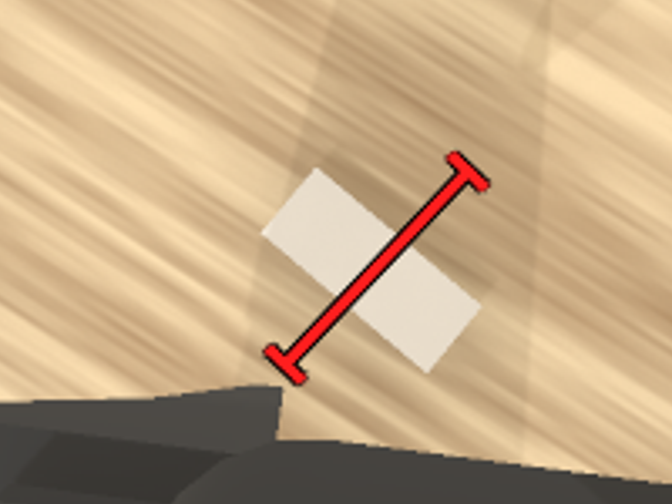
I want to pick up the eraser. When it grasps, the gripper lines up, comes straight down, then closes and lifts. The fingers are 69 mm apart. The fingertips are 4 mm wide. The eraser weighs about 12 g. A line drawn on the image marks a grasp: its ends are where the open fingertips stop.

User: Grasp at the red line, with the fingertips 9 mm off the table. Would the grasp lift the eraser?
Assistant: Yes.
